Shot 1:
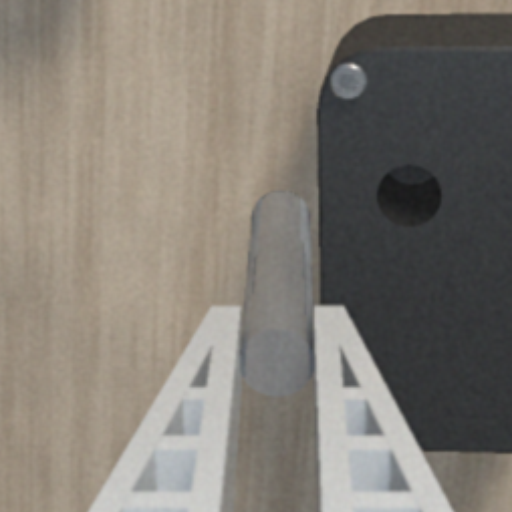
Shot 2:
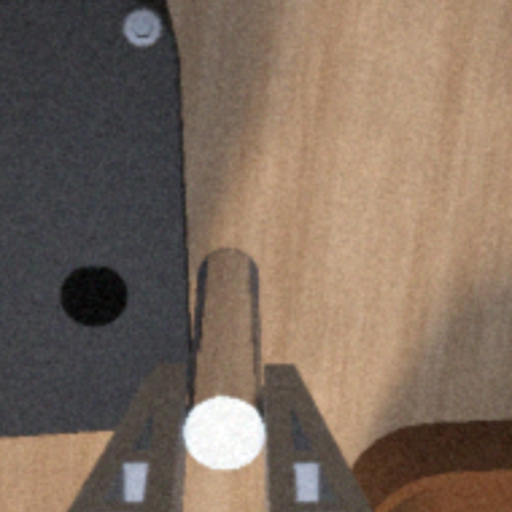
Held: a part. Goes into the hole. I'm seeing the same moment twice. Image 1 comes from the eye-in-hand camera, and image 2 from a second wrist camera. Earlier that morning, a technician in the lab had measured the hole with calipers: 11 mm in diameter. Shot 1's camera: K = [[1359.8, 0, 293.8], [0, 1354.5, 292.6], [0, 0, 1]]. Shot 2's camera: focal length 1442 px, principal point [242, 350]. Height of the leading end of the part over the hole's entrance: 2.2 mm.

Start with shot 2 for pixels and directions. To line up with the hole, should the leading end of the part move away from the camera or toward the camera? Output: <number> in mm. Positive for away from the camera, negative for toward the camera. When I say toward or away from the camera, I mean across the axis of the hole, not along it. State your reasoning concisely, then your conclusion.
Shot 2: tip at [228, 275], hole at [94, 296]
Shot 1: tip at [280, 216], hole at [409, 196]
Let g be the gap along the axis, d the offset away from shot 2's camera, and s the offset to the right in shot 2
s ≈ 21.9 mm
In shot 2 it looks -2.9 mm out along the axis: 0.4 g + 0.91 d - 0.11 s = -2.9
In shot 1 it looks 5.0 mm out along the axis: 0.3 g - 0.95 d + 0.13 s = 5.0
Solving: g = 2.3 mm, d = -1.5 mm
Final answer: 1.5
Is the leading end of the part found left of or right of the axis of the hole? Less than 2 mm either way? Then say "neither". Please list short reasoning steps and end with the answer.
Tip at [228, 275], hole at [94, 296]
Gap along the axis ≈ 2.2 mm
Pushed straight in, it lands at [227, 270]
Its miss has a component of 135.1 px right
Scale that way ≈ 6.17 px/mm
Offset = 135.1 / 6.17 = 21.9 mm
Final answer: Right
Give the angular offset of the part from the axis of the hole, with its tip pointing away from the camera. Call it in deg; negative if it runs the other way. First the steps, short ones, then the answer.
If it were straight, the part would be seen about 23° from end-on
It's seen about 21° from end-on
Its tail end leans 23 - 21 = 2° toward the camera, so its tip points away from the camera
Final answer: 2
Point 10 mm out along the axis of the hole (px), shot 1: [407, 214]
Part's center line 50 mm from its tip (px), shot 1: [277, 343]
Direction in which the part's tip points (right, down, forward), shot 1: [0.00, -0.40, 0.92]
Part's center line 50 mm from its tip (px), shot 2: [224, 412]
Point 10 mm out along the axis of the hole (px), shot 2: [94, 321]
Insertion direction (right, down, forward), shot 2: [-0.10, -0.43, 0.90]
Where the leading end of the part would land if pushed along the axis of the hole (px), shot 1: [282, 212]
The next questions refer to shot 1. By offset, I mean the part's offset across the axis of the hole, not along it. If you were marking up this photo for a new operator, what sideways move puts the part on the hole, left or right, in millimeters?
Right, 20.5 mm
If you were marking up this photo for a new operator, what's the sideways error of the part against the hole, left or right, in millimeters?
Left, 20.5 mm
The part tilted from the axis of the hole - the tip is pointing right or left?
Left
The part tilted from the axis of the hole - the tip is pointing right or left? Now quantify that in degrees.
Left, 6°
